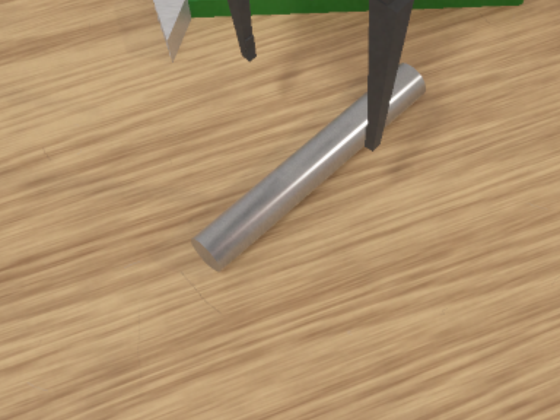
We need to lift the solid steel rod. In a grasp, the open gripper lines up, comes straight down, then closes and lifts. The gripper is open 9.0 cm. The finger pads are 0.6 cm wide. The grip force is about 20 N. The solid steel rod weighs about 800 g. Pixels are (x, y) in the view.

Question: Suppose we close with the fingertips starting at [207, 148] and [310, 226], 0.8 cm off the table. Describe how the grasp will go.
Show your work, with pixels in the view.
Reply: Way in: clear.
The fingers overlap it by 1.8 cm from their tips.
Width at the pads: 2.6 cm
Once gripped, the pads press on it about 5° from head-on.
Weight: about 800 g
Center of mass: [314, 162], 3.5 cm horizontally from the middle of where it's gripped
That's more twist than the pads can resist.
Answer: It swings in the fingers, since they grip too far from its center of mass.
